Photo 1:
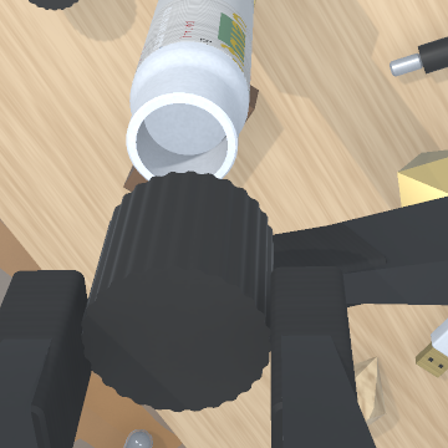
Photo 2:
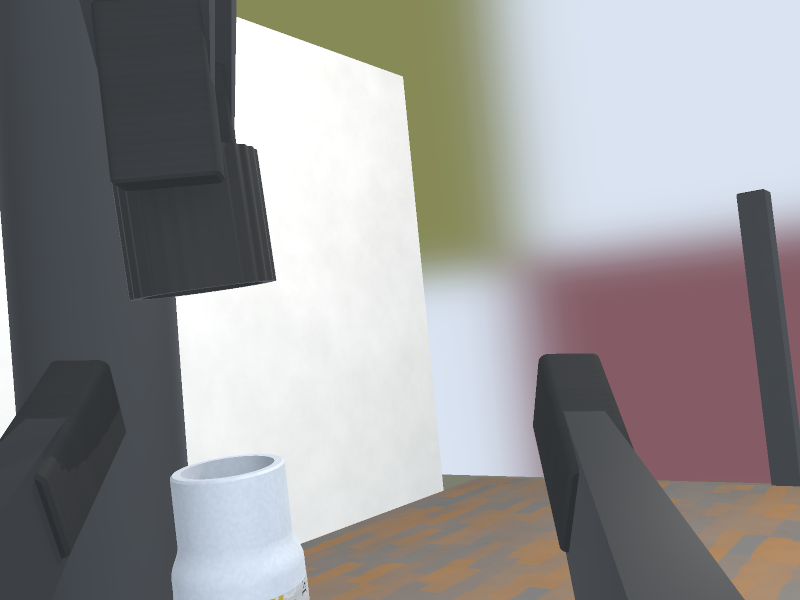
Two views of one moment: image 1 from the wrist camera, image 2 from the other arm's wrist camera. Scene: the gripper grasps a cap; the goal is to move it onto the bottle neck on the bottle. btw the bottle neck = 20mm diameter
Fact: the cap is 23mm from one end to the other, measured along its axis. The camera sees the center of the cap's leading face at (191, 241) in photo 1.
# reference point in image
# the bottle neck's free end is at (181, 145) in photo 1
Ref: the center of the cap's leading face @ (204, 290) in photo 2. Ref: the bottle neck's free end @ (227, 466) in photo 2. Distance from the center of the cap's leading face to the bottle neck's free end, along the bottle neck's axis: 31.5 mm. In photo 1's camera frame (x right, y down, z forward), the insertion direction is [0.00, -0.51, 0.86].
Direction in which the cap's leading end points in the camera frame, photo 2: [0.15, 0.99, 0.01]
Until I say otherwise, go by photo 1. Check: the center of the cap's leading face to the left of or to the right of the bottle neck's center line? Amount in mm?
4 mm right
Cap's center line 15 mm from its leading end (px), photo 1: (181, 305)
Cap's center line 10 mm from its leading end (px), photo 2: (195, 232)
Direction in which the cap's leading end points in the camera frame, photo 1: [0.01, -0.54, 0.84]
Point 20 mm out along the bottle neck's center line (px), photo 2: (215, 355)
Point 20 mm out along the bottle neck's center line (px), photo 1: (171, 202)
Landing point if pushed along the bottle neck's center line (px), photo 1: (203, 145)
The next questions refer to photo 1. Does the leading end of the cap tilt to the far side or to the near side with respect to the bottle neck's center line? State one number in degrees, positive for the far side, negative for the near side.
-2
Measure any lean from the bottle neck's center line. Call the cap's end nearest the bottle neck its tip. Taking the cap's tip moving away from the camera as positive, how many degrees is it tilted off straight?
-2°
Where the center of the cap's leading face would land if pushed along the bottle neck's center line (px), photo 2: (224, 472)
